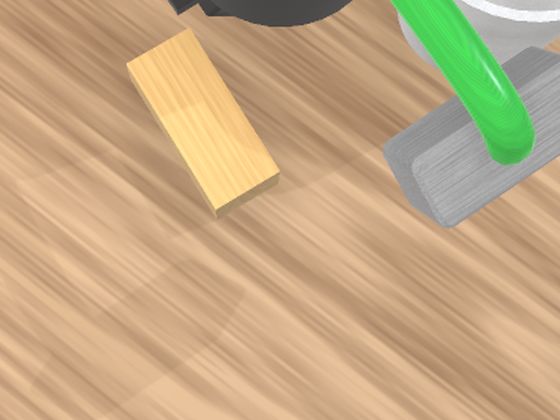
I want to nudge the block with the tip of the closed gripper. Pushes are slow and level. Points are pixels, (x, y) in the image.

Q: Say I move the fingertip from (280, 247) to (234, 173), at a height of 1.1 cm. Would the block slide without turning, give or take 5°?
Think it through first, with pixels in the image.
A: In the image, it goes mostly up.
The center of mass is at (203, 124).
The push's line passes through the center of mass.
Pushing up, through the center of mass, slides it with almost no turn.
Answer: Yes.
